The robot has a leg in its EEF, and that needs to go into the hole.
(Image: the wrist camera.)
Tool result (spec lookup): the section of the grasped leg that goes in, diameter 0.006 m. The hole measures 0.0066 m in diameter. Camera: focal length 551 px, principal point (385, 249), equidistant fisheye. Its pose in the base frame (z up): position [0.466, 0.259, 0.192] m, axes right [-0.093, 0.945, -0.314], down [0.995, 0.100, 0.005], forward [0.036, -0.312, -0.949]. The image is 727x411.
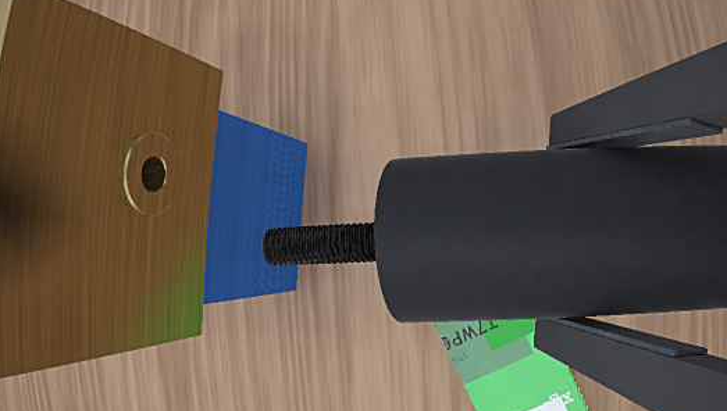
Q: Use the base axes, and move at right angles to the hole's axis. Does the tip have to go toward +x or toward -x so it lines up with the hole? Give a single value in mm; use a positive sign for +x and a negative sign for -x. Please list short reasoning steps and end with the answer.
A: Move toward the bottom of the picture ≈ -11.1 mm, along [1.00, 0.02, -0.03]
Move further from the camera ≈ -0.1 mm, along [-0.03, 0.00, -1.00]
x: -11.1 × 1.0 + -0.1 × -0.03 = -11.1 mm
Answer: -11.1
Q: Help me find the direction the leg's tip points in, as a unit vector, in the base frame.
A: [0.14, -0.99, -0.01]
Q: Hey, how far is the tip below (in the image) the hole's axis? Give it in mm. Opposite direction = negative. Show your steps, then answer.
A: Tip at (270, 247), hole at (154, 174)
Gap along the axis ≈ 25.7 mm
Pushed straight in, it lands at (151, 235)
Its miss has a component of 61.6 px toward the bottom of the picture
Scale that way ≈ 5.54 px/mm
Offset = 61.6 / 5.54 = 11.1 mm
Answer: 11.1
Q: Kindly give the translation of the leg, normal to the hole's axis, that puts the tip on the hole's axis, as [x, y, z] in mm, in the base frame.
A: [-11.1, -0.2, 0.4]
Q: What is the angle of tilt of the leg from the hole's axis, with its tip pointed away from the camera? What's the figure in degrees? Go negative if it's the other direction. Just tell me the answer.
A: 0
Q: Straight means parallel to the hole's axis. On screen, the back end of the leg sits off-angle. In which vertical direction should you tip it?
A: Down
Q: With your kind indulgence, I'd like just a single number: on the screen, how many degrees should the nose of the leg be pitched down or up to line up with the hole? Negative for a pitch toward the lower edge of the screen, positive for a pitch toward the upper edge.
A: +7°
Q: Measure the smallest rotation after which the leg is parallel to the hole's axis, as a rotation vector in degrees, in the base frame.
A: [0, 0, -7]
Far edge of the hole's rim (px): (166, 175)
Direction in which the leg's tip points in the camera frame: [-0.95, 0.04, 0.32]
